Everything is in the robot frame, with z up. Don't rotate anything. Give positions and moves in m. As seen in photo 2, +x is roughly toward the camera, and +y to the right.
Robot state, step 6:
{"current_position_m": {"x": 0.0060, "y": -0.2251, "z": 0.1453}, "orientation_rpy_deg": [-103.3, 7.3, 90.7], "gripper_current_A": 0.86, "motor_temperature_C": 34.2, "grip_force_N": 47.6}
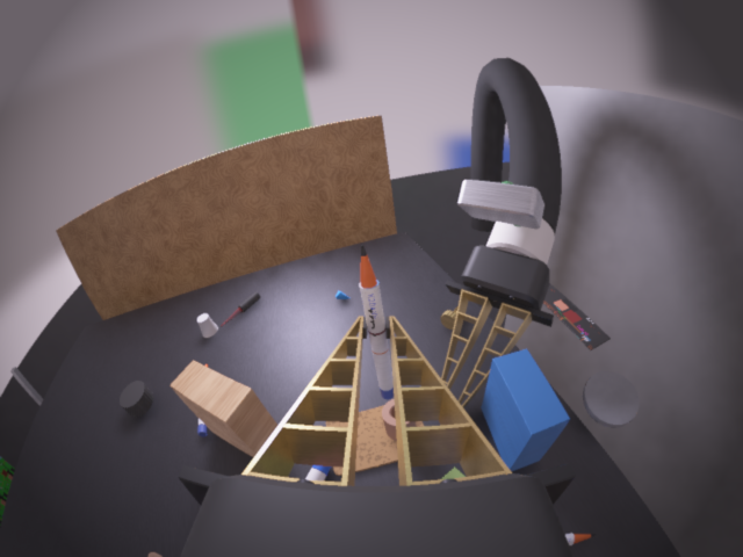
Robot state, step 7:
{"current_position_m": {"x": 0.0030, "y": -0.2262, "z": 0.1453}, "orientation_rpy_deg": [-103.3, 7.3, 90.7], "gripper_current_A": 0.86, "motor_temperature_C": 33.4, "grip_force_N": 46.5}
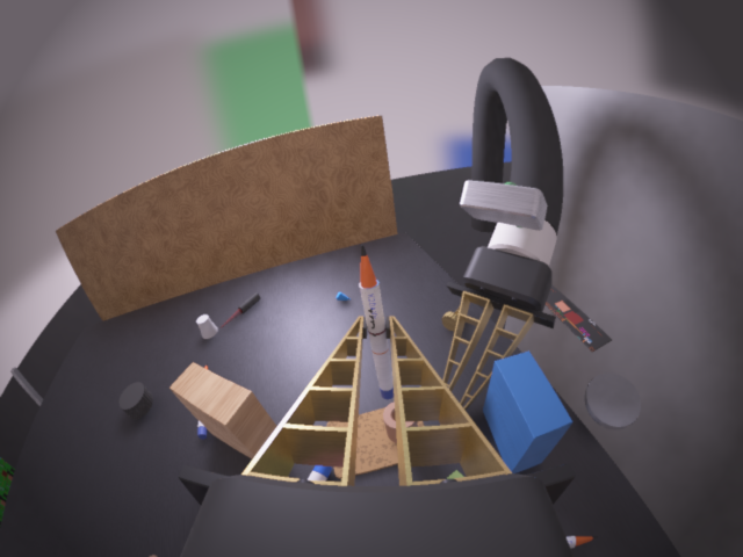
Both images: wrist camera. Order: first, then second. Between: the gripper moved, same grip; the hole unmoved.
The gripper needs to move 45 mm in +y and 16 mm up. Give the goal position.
{"x": 0.0030, "y": -0.1812, "z": 0.1613}
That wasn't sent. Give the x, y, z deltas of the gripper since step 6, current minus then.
{"x": -0.0030, "y": -0.0011, "z": 0.0000}
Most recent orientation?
[-103.3, 7.3, 90.7]
